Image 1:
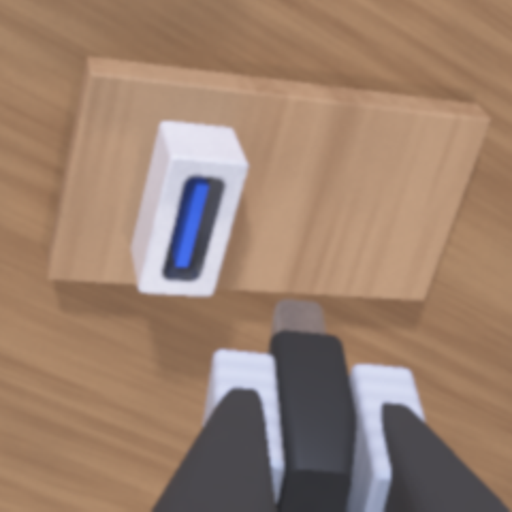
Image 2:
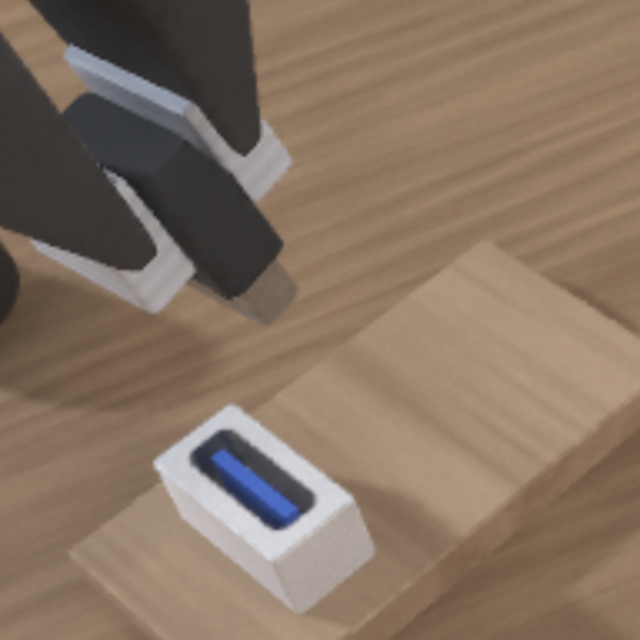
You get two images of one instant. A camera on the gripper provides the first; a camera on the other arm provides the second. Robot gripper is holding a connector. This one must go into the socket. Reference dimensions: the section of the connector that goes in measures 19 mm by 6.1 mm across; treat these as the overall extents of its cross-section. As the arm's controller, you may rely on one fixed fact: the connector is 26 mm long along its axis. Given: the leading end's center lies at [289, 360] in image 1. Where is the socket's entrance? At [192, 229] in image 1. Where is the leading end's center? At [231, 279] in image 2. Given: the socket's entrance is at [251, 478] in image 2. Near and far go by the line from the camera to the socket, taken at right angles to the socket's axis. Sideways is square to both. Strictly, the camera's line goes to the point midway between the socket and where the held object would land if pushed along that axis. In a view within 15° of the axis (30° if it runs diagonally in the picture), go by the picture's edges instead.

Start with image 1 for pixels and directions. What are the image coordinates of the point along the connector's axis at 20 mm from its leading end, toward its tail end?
[303, 488]
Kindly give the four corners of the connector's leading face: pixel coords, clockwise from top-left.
[276, 296], [324, 302], [301, 419], [255, 415]
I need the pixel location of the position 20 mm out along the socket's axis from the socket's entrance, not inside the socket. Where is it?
[219, 318]
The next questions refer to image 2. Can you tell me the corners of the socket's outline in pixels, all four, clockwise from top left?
[183, 457], [226, 425], [321, 500], [278, 534]
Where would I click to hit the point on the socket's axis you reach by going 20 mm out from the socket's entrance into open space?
[198, 367]
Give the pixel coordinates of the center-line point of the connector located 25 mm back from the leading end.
[116, 139]
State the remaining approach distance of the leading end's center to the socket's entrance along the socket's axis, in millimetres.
27.7 mm
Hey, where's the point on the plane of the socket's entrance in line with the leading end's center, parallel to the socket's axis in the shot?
[300, 438]
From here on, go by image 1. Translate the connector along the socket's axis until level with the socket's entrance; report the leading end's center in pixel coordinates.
[241, 231]
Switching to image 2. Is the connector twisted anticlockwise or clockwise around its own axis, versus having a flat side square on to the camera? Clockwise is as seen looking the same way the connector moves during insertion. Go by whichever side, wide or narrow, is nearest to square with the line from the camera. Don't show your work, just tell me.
anticlockwise
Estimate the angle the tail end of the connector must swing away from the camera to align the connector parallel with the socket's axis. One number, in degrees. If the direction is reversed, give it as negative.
+4
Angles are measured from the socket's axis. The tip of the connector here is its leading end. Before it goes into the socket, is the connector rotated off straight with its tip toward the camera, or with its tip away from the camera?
It's rotated with its tip away from the camera.
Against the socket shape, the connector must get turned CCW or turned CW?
CW
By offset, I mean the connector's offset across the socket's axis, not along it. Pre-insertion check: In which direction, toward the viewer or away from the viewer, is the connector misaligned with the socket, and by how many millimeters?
Away from the viewer, 3.0 mm
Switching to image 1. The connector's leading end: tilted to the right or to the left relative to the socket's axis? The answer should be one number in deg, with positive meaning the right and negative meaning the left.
+10
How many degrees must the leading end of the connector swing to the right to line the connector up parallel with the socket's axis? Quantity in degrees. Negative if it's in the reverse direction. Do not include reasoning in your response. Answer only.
-10
